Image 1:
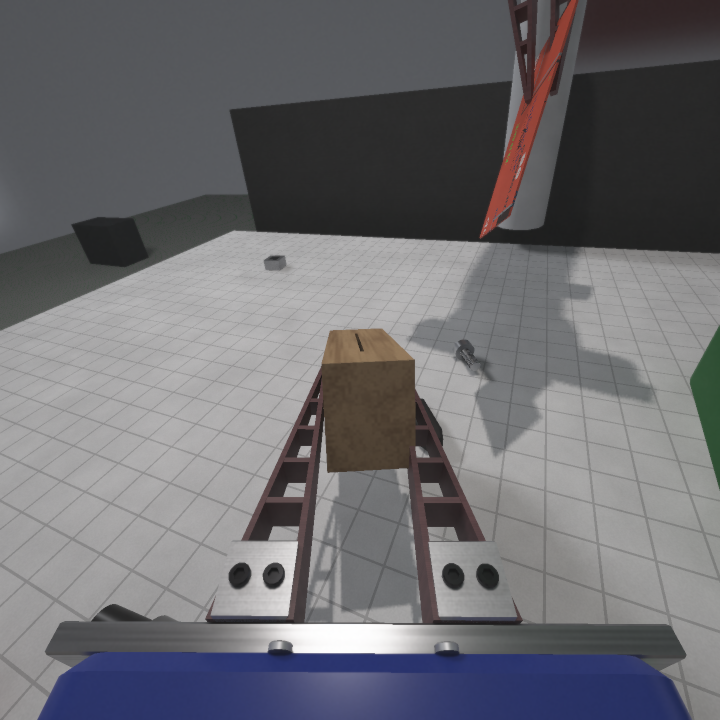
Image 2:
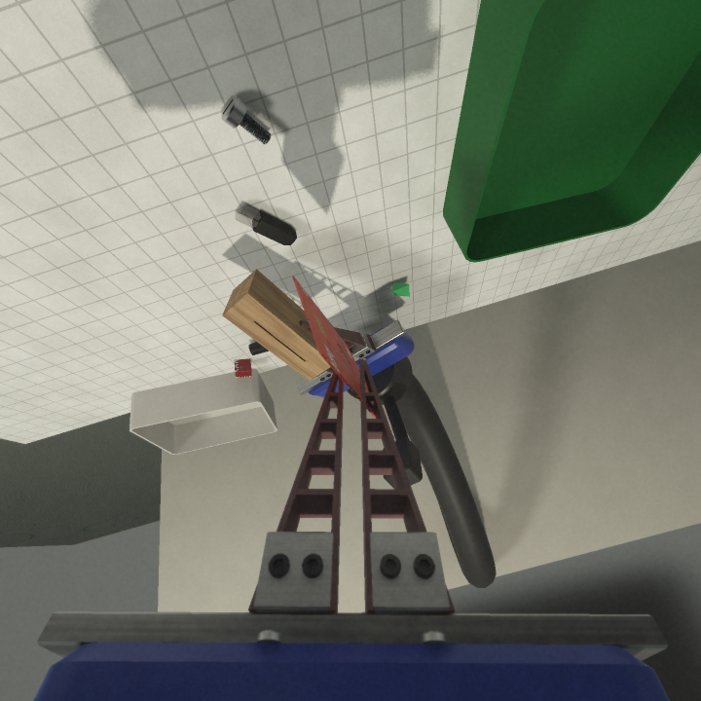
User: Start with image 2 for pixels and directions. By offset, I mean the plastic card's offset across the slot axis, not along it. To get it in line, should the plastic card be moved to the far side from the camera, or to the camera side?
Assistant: To the far side from the camera, 67 mm.

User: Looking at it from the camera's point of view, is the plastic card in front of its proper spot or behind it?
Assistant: front

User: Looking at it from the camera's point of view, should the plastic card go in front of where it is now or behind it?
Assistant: behind

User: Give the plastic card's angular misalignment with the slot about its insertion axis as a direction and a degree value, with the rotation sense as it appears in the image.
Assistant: clockwise 9 deg

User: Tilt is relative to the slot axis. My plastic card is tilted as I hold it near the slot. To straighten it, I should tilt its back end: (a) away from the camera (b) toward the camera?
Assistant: a

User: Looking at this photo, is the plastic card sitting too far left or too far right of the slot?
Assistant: It's sitting too far right.

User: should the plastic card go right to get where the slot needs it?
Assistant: no

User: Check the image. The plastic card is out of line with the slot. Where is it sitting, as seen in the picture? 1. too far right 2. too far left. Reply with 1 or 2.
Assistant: 1

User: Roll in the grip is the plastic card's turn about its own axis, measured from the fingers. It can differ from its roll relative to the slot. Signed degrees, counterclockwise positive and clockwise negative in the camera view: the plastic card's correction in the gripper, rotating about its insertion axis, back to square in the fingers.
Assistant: -32°

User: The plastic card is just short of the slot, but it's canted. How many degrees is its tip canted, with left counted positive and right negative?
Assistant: +10°

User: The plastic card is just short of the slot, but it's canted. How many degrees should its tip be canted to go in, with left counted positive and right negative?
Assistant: -10°
